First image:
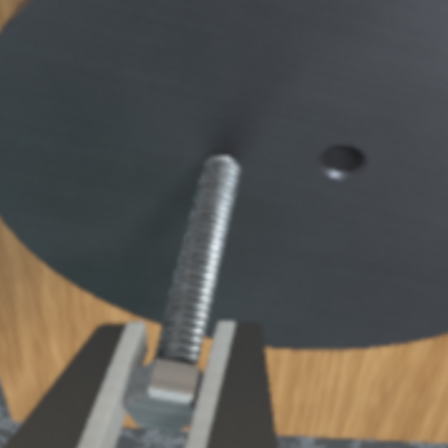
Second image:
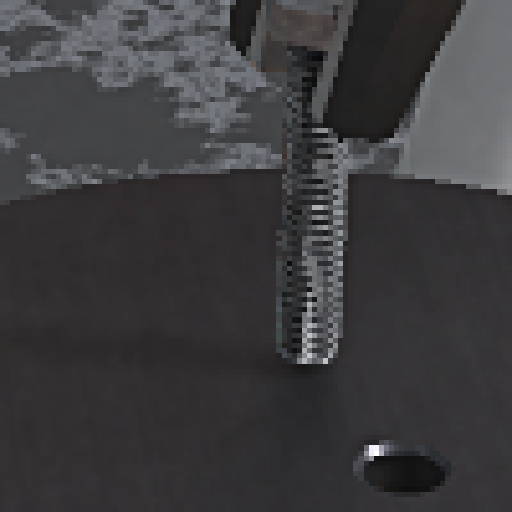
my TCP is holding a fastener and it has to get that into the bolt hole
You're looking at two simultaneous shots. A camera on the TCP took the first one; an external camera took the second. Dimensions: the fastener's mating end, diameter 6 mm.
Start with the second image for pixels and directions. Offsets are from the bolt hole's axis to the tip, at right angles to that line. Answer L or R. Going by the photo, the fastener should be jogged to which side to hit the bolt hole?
R
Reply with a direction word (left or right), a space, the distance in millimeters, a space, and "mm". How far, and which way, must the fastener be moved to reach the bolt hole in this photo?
right 9.1 mm
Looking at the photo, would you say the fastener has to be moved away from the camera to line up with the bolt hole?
No
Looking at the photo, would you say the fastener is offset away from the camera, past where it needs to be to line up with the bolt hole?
Yes
